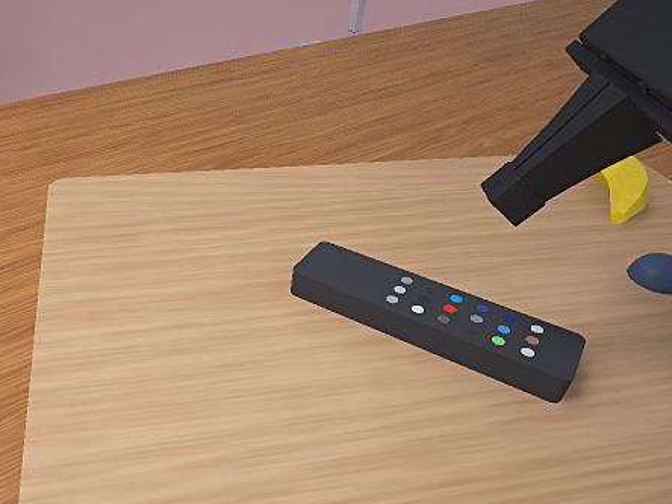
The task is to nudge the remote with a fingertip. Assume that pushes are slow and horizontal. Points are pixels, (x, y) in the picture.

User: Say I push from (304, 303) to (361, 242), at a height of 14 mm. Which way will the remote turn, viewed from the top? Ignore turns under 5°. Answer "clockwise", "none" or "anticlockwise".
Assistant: clockwise
